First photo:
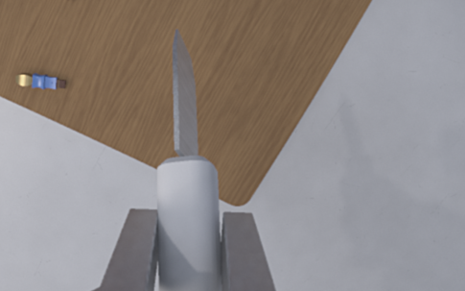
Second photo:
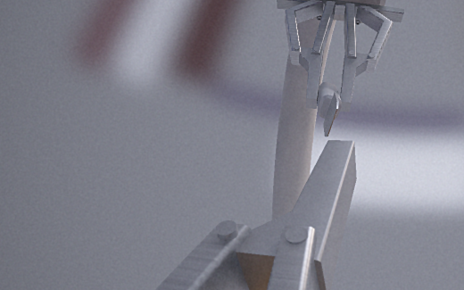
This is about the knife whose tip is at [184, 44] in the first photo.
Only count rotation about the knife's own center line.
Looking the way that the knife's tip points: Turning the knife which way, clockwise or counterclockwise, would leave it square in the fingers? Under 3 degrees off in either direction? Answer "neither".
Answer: clockwise
